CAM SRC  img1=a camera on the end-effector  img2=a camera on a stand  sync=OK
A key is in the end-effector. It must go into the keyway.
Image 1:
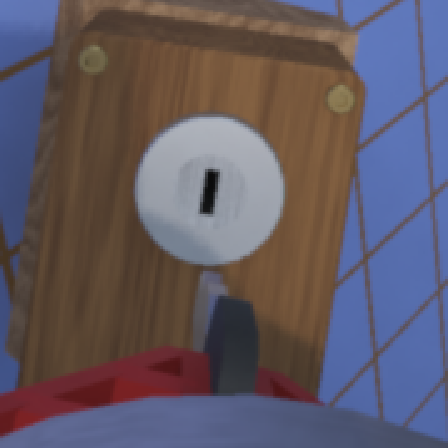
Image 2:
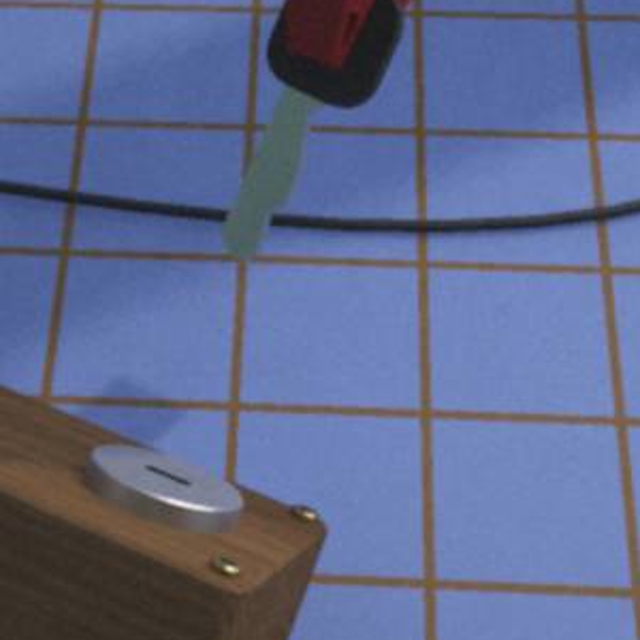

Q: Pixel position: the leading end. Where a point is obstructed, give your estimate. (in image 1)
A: (207, 286)

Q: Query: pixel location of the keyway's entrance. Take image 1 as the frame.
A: (209, 192)

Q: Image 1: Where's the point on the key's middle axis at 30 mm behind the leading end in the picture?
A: (214, 367)

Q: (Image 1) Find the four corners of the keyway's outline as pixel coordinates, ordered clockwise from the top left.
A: (206, 168), (220, 170), (213, 215), (199, 213)

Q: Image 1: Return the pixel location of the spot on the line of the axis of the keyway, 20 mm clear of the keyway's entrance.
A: (208, 228)

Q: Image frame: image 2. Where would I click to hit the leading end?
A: (237, 257)

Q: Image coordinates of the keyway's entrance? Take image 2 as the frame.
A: (168, 475)

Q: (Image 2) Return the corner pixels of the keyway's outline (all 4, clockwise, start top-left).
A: (143, 467), (149, 465), (192, 483), (187, 486)

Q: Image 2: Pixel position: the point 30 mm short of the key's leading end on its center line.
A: (307, 98)

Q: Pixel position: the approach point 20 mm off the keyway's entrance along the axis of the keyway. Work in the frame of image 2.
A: (201, 375)

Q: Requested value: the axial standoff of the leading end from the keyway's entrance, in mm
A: 42.3 mm

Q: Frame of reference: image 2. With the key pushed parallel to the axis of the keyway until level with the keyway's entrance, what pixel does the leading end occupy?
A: (165, 474)

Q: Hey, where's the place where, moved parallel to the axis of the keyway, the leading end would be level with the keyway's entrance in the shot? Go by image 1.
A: (209, 195)

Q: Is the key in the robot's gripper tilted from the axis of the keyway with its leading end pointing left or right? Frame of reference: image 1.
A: left

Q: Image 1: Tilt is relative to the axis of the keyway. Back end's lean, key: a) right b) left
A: a

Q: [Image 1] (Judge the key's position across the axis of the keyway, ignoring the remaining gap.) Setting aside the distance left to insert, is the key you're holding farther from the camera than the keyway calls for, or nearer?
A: Farther

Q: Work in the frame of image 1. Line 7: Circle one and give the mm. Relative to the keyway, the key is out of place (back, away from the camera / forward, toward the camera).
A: Back, away from the camera, 0.6 mm

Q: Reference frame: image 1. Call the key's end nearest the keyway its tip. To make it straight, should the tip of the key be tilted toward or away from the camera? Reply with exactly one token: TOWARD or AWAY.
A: TOWARD

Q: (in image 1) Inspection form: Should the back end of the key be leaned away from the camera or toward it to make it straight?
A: The back end should be leaned 6° away from the camera.
